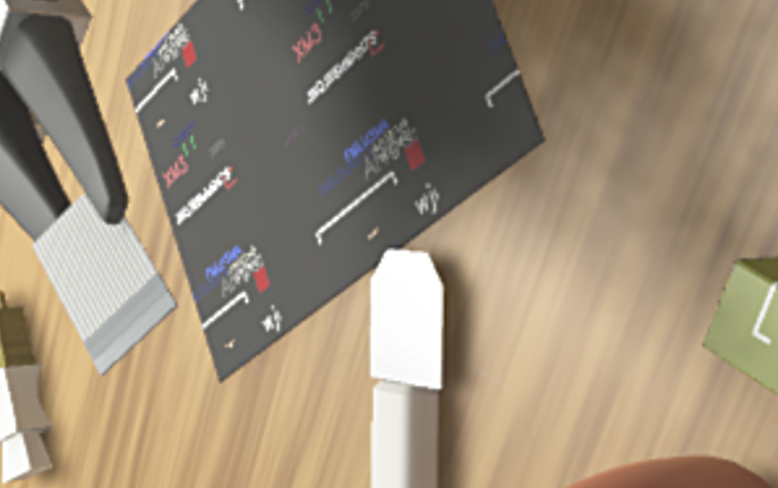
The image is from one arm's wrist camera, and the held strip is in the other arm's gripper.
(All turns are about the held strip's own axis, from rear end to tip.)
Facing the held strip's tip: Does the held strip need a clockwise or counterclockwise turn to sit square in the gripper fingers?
counterclockwise
